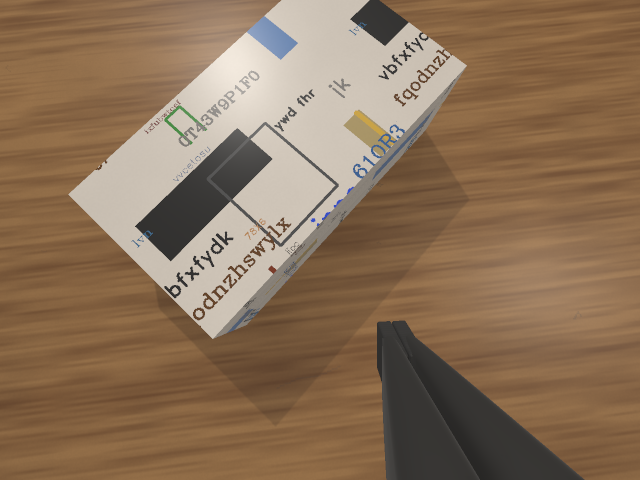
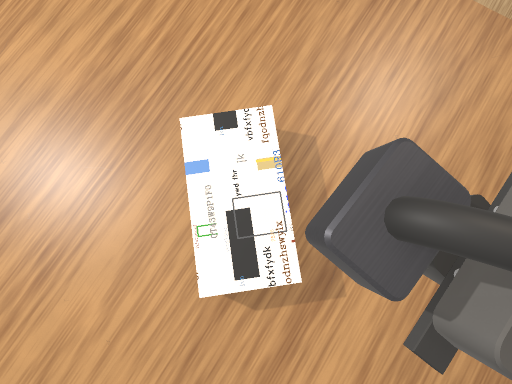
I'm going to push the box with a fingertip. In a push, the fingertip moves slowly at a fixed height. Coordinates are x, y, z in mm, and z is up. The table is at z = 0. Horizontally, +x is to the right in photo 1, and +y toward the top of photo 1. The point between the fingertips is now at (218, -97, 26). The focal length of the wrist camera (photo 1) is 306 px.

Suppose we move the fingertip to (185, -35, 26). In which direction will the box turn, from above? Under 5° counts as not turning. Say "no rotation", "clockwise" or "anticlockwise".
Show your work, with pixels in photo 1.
The push goes from (390, 344) to (304, 186).
In photo 1, it goes mostly up.
The center of mass is at (283, 155).
The push's line passes through the center of mass.
Pushing up, through the center of mass, slides it with almost no turn.
Answer: no rotation

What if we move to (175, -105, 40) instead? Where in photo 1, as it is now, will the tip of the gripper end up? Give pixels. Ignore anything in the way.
(269, 375)

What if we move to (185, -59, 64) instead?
(297, 219)
